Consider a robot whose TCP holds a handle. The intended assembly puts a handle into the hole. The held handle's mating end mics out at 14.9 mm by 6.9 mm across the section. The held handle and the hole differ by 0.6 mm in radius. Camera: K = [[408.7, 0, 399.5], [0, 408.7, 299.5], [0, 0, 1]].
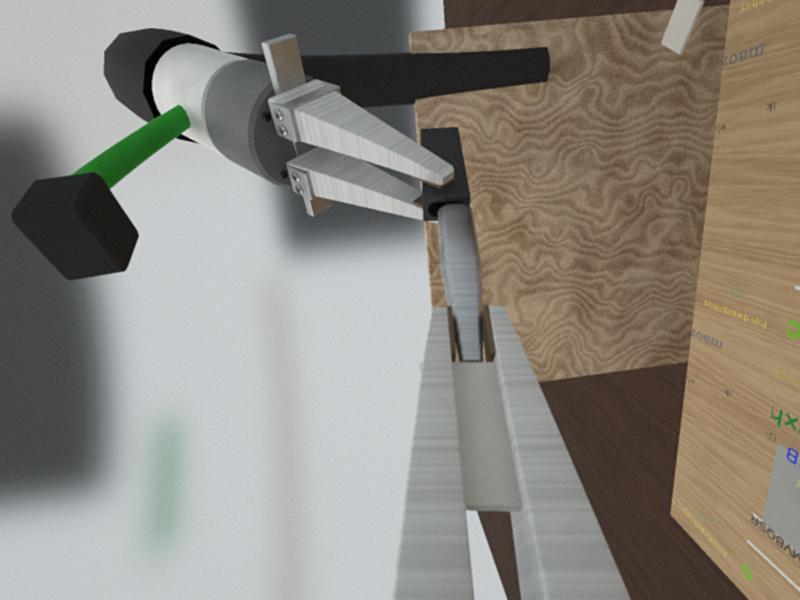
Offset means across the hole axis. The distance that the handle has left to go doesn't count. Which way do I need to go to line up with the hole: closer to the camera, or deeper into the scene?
Deeper into the scene.
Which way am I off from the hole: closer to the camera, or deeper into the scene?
Closer to the camera.
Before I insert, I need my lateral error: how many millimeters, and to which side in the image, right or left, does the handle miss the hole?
3.7 mm, right
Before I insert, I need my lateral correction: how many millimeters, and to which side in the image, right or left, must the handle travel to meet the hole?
3.7 mm, left
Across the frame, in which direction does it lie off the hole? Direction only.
right
